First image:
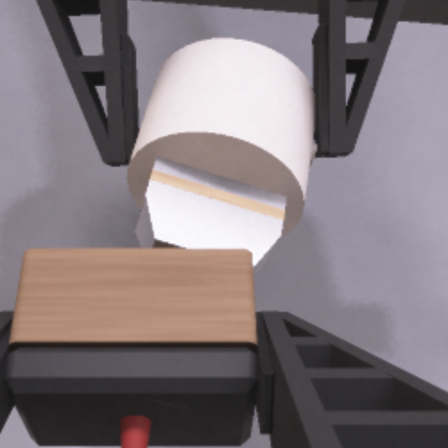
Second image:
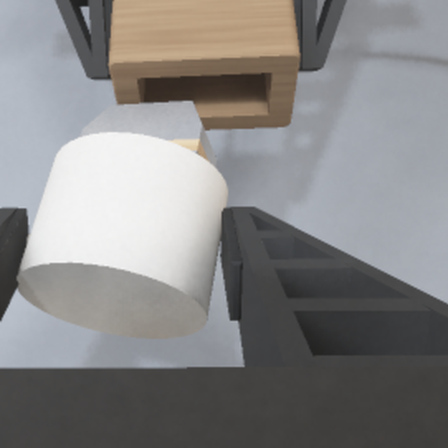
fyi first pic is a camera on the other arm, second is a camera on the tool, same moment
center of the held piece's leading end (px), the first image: (198, 265)
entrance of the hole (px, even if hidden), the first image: (142, 287)
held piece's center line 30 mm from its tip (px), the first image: (227, 139)
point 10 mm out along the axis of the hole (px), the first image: (144, 240)
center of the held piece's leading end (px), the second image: (156, 115)
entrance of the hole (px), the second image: (204, 97)
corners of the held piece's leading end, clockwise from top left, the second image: (110, 105), (192, 100), (203, 126), (124, 129)
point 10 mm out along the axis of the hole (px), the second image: (206, 138)
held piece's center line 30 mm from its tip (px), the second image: (123, 252)
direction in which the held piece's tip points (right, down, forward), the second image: [0.18, -0.85, 0.49]
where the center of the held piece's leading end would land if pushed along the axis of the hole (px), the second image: (157, 98)
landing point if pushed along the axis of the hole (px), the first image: (198, 287)

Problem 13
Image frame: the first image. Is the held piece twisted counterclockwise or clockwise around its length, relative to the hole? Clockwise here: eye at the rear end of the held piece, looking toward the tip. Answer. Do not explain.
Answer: counterclockwise

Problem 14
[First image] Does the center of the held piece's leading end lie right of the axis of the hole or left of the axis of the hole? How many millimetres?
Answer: right, 9 mm

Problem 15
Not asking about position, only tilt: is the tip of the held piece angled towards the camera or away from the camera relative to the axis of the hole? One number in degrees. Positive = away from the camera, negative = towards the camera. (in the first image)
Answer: 1

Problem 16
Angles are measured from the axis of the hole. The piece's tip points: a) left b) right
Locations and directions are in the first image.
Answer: a

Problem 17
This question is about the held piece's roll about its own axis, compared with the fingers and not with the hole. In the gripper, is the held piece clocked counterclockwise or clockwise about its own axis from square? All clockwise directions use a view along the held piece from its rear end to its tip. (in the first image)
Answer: counterclockwise
